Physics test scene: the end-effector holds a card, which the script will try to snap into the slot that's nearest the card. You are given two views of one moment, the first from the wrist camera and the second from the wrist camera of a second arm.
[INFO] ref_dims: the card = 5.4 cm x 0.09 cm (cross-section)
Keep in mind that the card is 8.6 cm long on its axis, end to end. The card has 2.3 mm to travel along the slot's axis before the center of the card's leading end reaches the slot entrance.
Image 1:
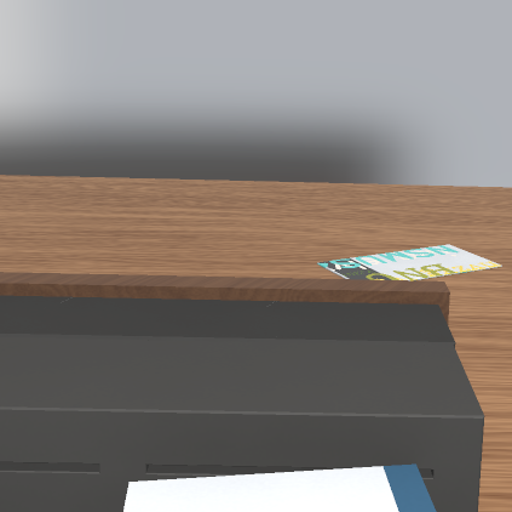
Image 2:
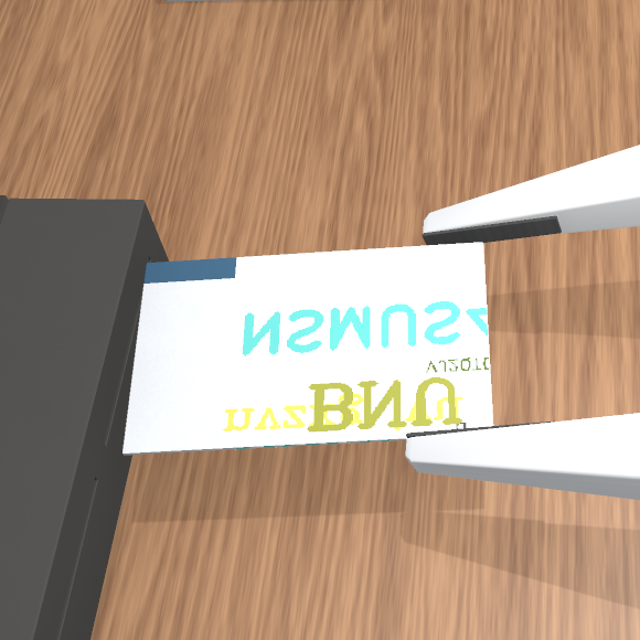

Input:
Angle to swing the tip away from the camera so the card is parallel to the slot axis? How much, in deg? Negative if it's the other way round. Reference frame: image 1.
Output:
-1
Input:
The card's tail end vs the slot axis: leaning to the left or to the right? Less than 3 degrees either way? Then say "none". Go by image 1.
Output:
right
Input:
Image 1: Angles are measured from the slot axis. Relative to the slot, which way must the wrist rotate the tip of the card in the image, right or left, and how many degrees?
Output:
Right, 5 degrees
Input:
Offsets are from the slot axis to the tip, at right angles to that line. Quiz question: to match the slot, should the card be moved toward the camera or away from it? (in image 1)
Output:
Away from it
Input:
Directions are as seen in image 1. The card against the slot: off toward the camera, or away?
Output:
toward the camera
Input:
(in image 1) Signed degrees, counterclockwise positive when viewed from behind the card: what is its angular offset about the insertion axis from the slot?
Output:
+2
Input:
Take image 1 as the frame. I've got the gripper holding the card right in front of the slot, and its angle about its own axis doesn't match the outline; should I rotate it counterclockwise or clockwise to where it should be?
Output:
Rotate it 2° clockwise.
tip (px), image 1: [274, 474]
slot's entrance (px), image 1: [290, 471]
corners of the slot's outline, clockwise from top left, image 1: [149, 465], [430, 470], [429, 478], [149, 473]
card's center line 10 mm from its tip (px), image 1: [277, 502]
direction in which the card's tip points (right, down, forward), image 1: [-0.09, -0.19, 0.98]
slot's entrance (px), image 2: [128, 346]
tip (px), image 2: [135, 354]
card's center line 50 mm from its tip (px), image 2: [339, 342]
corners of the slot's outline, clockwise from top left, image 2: [149, 257], [150, 261], [106, 443], [104, 439]
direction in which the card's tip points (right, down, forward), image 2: [-1.00, 0.06, 0.05]
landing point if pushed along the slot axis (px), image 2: [125, 354]
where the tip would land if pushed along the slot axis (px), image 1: [274, 468]
